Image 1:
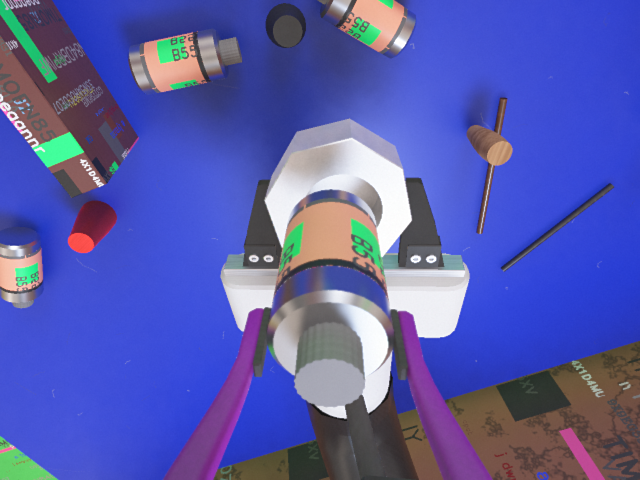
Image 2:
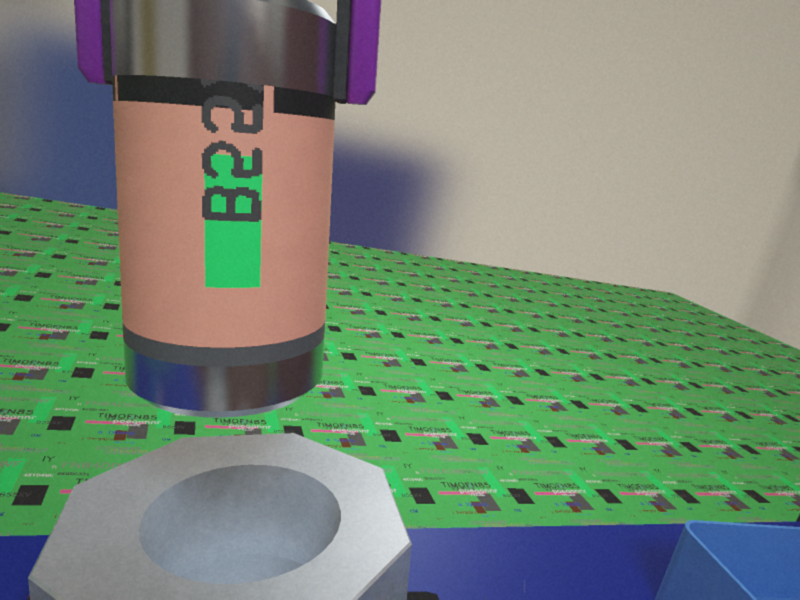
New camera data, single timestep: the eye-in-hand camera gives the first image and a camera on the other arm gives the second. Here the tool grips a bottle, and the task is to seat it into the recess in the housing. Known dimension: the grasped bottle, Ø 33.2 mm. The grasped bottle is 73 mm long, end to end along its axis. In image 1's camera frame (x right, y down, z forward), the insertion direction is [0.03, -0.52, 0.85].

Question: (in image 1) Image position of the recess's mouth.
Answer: x=342, y=211
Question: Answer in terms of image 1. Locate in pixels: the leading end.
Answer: x=331, y=227
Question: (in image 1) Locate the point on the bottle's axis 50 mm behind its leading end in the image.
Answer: x=330, y=316
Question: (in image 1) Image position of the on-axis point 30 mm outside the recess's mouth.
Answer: x=343, y=249
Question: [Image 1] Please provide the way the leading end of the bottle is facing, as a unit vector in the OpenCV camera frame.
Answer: [0.03, -0.52, 0.85]
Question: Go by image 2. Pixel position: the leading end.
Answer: x=228, y=380
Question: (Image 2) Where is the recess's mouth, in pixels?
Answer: x=244, y=515
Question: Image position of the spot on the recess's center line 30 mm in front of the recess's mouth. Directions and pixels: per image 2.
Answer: x=246, y=356
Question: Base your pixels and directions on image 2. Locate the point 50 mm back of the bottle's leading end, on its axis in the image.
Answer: x=229, y=83
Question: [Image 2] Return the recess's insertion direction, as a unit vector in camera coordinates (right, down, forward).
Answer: [-0.08, 0.96, 0.25]
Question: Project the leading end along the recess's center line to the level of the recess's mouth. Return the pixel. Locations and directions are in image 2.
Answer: x=227, y=495
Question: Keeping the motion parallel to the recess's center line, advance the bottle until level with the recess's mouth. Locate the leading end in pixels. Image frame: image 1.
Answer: x=331, y=200
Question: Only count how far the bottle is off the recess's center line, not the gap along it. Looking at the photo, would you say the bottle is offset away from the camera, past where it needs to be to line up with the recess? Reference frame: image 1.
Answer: No
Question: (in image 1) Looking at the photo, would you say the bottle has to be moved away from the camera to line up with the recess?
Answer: Yes
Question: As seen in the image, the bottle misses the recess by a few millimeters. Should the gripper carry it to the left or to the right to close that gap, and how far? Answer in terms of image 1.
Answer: To the right, 4.5 mm
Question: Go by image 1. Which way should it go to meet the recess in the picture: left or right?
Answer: Right
